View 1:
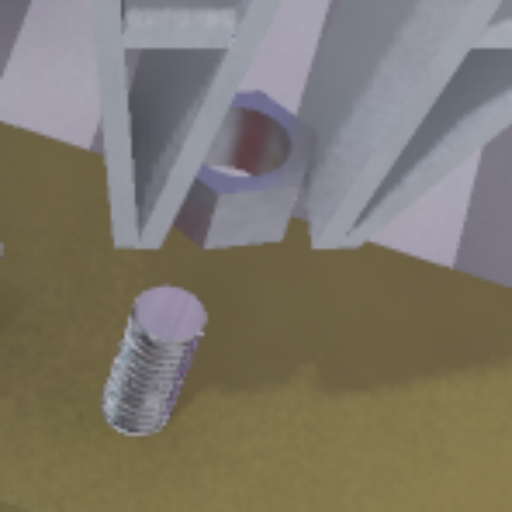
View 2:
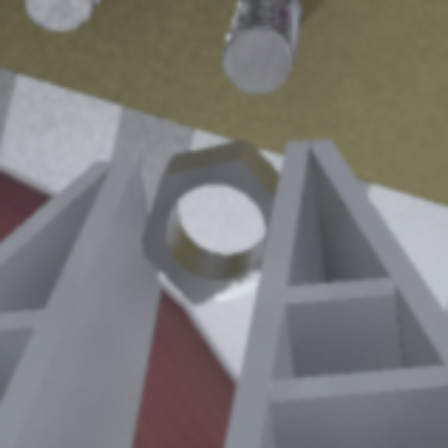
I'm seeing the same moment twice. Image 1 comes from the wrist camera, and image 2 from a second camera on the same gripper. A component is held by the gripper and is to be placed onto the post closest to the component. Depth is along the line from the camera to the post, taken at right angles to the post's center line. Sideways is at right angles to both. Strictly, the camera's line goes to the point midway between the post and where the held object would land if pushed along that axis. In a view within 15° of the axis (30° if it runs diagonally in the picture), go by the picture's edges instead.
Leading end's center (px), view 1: [222, 200]
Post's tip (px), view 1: [170, 313]
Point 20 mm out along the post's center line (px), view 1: [240, 124]
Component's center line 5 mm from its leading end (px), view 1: [239, 142]
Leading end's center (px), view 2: [226, 207]
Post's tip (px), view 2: [257, 61]
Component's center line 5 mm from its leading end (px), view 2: [216, 232]
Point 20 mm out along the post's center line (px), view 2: [231, 158]
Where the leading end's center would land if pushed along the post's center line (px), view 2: [249, 116]
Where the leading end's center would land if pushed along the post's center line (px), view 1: [161, 360]
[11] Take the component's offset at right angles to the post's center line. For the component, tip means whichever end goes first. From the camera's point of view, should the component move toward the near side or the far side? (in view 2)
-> Toward the near side.
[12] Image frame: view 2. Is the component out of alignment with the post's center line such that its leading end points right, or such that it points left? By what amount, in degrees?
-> 3 degrees right
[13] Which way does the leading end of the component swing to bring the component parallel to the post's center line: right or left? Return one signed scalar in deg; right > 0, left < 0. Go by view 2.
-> -3
